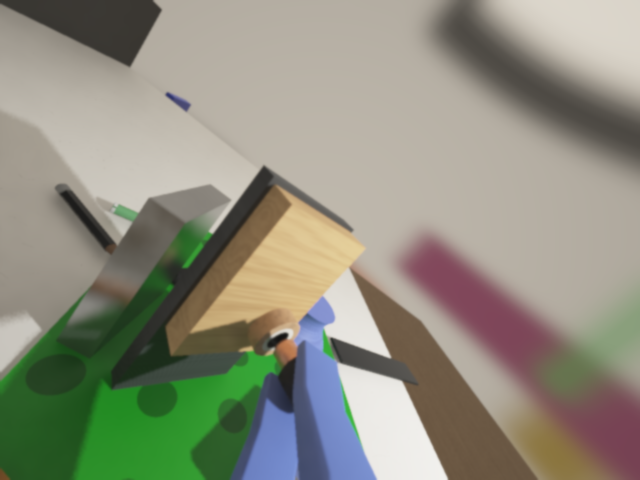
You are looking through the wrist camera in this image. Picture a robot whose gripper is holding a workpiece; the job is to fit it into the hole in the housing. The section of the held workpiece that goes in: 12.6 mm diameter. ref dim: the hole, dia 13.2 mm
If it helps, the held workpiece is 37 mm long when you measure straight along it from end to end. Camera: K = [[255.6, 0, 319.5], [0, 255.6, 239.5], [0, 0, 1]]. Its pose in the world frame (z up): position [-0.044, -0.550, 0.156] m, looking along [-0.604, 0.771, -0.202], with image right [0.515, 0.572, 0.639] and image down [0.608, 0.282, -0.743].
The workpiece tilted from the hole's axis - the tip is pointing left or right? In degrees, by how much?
3° left
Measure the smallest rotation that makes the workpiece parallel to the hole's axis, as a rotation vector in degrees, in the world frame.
[0, 5, 1]
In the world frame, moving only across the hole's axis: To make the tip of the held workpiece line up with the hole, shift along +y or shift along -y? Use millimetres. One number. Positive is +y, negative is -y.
-0.5
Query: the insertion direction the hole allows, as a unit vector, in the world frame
[-1.00, 0.00, 0.00]
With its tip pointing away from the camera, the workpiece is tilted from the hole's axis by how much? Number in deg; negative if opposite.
3
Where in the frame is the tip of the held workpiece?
[282, 345]
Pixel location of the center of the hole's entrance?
[278, 340]
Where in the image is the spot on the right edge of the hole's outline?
[288, 333]
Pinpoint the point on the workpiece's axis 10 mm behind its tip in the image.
[291, 360]
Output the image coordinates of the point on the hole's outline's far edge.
[280, 344]
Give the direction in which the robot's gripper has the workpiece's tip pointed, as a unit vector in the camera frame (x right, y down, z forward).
[-0.56, -0.54, 0.63]
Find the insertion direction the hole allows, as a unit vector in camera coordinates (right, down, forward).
[-0.52, -0.61, 0.60]
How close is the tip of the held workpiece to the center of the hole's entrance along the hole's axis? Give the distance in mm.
3.6 mm
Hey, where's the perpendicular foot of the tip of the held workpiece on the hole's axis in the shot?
[280, 345]
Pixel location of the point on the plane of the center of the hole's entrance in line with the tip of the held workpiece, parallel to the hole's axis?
[279, 339]
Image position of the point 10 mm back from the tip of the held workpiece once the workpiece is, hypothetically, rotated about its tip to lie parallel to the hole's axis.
[290, 361]
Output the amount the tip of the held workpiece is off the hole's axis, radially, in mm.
0.7
